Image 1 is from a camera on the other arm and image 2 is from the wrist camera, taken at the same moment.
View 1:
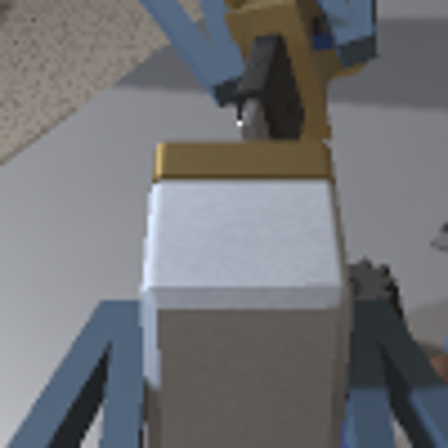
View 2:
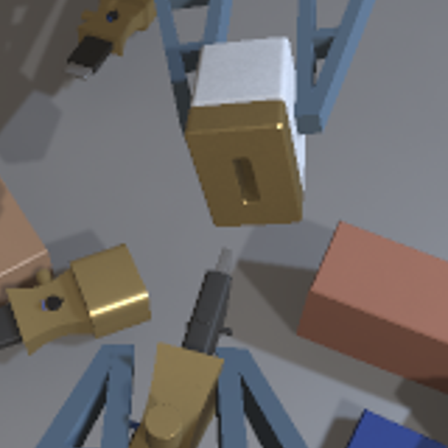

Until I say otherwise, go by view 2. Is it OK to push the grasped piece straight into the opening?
Not yet. Swing the grasped piece's back end 9 degrees right and 2 degrees towards the camera, pivoting on its tip. Roll it 16 degrees counterclockwise, as seen from its back end. Move the grasped piece 1.7 mm right and 0.8 mm towards the camera. Then push it straight in.
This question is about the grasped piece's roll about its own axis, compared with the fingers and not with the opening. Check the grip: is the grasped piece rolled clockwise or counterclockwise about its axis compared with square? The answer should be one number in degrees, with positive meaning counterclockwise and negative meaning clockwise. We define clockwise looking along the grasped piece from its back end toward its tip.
1
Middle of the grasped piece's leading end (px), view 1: (257, 161)
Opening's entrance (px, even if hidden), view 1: (242, 248)
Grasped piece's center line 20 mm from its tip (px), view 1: (278, 83)
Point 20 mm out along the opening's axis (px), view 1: (240, 150)
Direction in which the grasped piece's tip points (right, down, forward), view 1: [-0.16, 0.38, -0.91]
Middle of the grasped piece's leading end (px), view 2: (225, 265)
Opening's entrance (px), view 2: (246, 181)
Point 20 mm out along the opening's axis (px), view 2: (235, 273)
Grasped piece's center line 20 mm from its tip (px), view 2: (191, 372)
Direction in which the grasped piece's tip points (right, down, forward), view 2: [0.29, -0.73, 0.62]
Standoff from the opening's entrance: 18.0 mm
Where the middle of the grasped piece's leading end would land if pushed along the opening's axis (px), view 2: (235, 183)
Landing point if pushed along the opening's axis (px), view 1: (261, 251)
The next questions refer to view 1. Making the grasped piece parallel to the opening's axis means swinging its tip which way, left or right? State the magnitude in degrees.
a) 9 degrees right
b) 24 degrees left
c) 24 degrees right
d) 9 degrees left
a
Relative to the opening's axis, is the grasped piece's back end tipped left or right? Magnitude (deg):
9 degrees right
